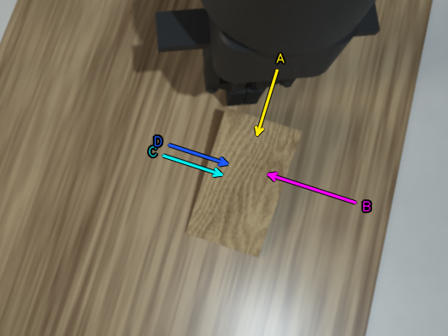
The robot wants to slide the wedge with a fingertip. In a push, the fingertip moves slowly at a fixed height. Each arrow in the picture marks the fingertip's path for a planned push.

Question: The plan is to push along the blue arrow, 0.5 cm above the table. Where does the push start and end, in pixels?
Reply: From (169, 145) to (226, 163)

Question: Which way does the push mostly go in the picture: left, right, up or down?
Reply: right

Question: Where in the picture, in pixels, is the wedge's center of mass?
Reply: (246, 168)

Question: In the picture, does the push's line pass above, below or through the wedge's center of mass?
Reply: Through it

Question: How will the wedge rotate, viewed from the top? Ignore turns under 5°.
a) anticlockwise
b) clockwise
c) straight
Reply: c
